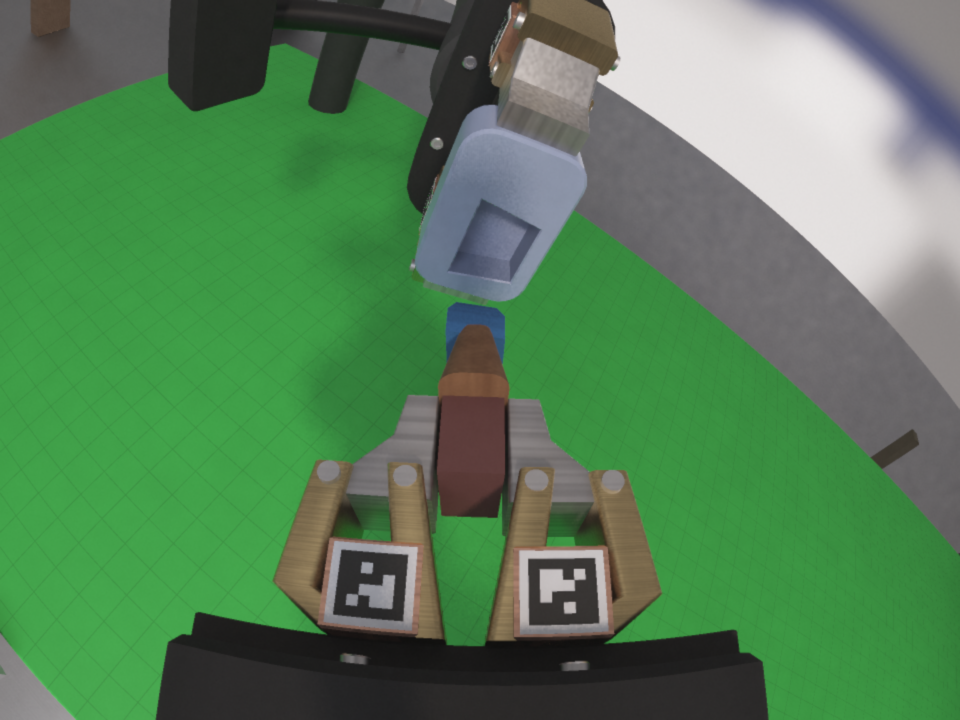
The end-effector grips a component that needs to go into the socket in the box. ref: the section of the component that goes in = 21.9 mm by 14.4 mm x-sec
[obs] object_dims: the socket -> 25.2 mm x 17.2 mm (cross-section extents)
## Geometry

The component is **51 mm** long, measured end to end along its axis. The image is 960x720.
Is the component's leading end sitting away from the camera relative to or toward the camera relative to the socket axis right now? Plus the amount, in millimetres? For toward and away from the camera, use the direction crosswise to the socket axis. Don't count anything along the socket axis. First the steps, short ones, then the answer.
Tip at (476, 323), socket at (495, 247)
Gap along the axis ≈ 11.0 mm
Pushed straight in, it lands at (477, 296)
Its miss has a component of 48.9 px away from the camera
Scale that way ≈ 2.76 px/mm
Offset = 48.9 / 2.76 = 17.7 mm
=> Away, 17.7 mm
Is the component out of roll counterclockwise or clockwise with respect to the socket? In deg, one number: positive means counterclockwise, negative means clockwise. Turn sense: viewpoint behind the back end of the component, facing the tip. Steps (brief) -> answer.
Across its tip, its midline runs from (456, 323) to (495, 324)
Matched to the socket, that would run from (457, 318) to (494, 328)
So it's rolled about 19° counterclockwise
=> 19
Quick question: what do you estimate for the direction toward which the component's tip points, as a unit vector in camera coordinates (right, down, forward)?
[0.02, -0.78, 0.63]
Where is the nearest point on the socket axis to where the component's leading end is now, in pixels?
(494, 274)
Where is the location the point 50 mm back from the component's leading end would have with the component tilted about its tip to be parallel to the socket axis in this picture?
(468, 494)
